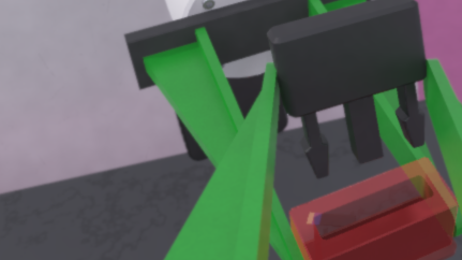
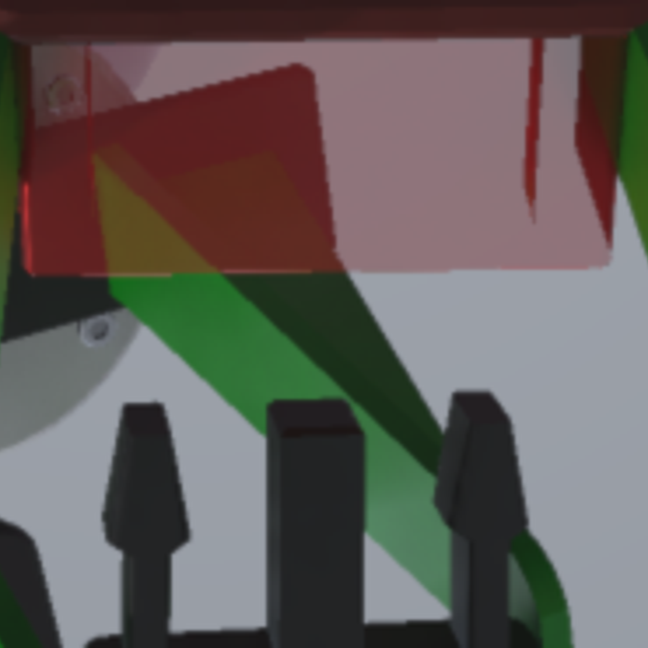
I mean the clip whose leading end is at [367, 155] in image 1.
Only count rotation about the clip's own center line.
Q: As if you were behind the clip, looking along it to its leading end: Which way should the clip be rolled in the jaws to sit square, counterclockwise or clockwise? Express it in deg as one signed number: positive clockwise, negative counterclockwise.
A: 14

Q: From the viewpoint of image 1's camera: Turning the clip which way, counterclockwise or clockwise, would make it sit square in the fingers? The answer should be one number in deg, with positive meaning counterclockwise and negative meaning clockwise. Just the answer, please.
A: -14
